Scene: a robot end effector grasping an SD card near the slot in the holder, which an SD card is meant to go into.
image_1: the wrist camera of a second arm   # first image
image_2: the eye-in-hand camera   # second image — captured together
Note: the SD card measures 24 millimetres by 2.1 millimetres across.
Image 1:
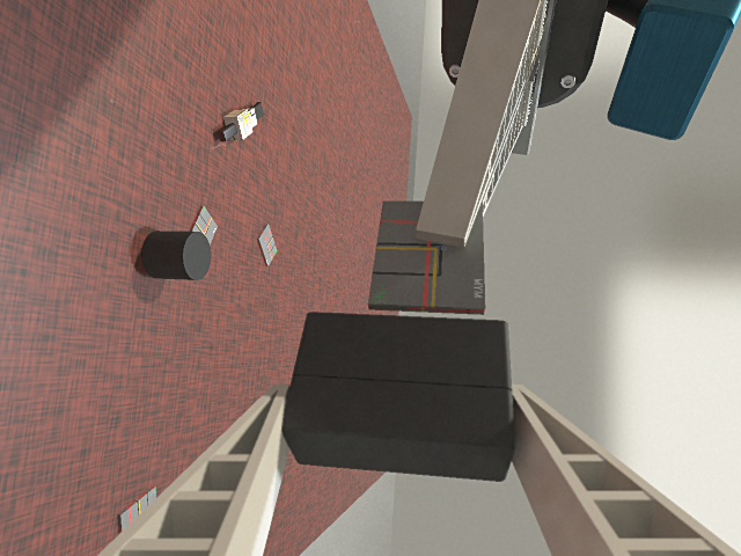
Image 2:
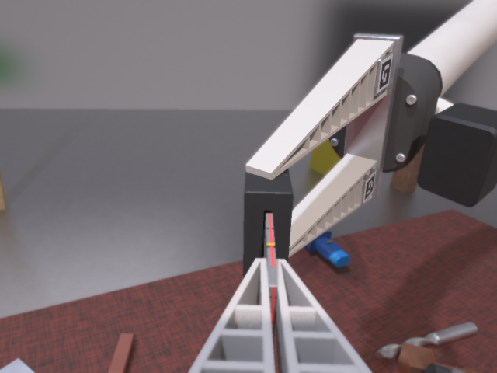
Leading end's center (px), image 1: [425, 309]
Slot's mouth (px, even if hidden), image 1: [406, 338]
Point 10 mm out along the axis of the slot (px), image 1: [409, 298]
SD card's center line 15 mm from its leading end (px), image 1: [429, 255]
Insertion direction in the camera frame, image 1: [-0.12, 0.77, -0.63]
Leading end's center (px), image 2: [267, 245]
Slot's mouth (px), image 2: [266, 241]
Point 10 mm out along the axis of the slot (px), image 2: [267, 259]
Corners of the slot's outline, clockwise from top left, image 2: [263, 210], [272, 210], [269, 269], [261, 269]
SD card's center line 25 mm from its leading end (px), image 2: [269, 302]
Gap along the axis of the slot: 7 mm
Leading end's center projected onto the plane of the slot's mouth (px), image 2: [267, 232]
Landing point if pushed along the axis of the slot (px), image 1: [423, 338]

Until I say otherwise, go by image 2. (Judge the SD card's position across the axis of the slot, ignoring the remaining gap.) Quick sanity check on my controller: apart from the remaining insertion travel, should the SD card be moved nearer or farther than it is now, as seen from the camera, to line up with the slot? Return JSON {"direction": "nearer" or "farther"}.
{"direction": "farther"}

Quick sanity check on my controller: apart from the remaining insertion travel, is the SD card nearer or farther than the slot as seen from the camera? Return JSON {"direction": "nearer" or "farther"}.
{"direction": "nearer"}
